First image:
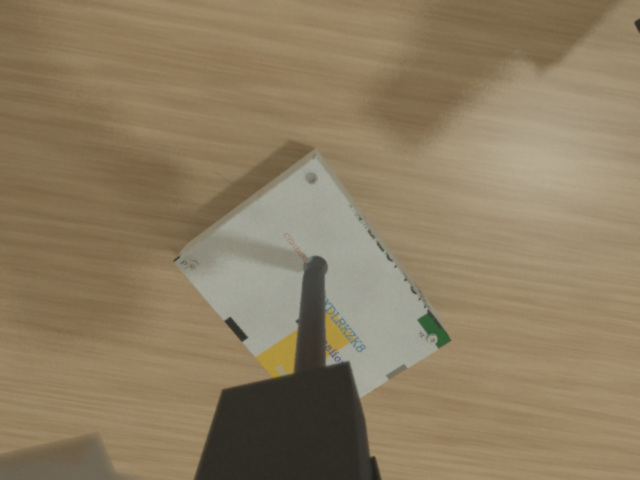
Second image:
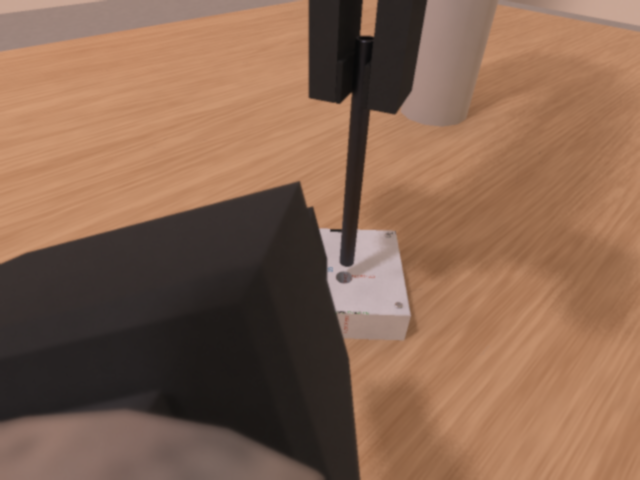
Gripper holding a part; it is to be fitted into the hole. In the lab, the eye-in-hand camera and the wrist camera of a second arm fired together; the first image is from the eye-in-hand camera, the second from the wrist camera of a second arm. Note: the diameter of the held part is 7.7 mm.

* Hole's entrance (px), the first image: [315, 267]
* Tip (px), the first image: [313, 277]
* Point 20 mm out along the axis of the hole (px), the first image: [314, 288]
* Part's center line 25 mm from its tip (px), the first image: [312, 308]
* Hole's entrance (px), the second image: [344, 277]
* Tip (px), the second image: [346, 261]
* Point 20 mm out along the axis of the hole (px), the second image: [346, 250]
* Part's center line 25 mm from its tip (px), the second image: [350, 224]
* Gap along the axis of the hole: 11.8 mm
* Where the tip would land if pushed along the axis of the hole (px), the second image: [345, 277]
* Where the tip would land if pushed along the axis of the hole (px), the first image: [314, 266]
